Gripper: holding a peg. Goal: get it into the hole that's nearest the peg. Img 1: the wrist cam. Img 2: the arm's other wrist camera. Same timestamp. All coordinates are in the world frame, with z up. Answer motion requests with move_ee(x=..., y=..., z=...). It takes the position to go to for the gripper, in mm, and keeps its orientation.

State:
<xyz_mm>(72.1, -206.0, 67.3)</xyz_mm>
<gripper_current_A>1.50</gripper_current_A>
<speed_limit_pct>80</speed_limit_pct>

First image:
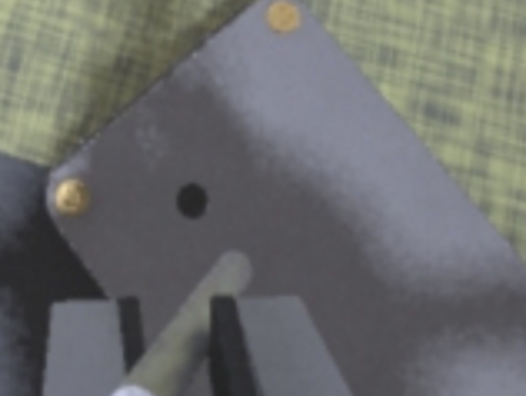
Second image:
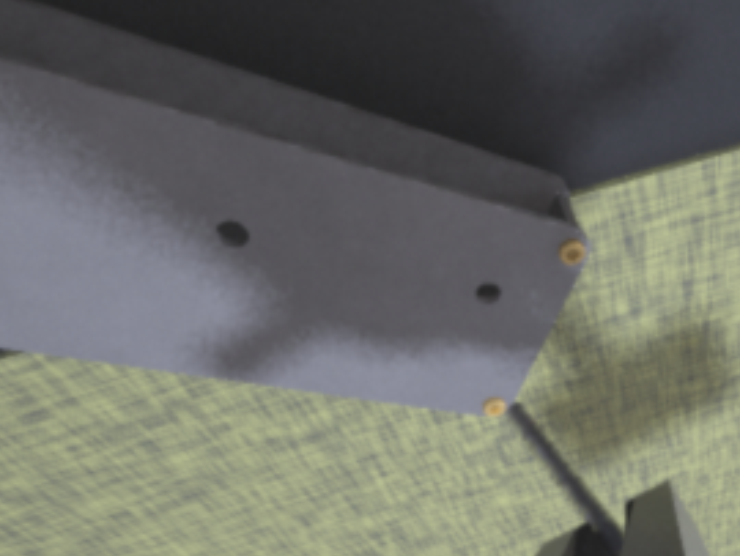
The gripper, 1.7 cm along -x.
move_ee(x=55.1, y=-206.0, z=67.3)
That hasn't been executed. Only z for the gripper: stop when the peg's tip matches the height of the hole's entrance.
move_ee(x=72.1, y=-206.0, z=23.2)
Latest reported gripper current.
1.50 A
